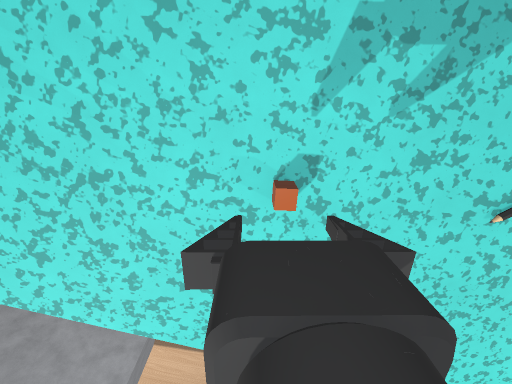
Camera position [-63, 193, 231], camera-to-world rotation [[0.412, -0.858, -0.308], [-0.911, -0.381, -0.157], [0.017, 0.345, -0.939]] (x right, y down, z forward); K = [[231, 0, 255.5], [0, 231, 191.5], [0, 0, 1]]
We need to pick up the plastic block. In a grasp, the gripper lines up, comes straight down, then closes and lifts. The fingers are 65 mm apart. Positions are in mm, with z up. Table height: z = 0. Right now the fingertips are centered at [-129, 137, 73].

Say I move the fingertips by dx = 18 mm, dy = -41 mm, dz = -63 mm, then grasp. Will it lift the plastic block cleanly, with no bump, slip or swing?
No
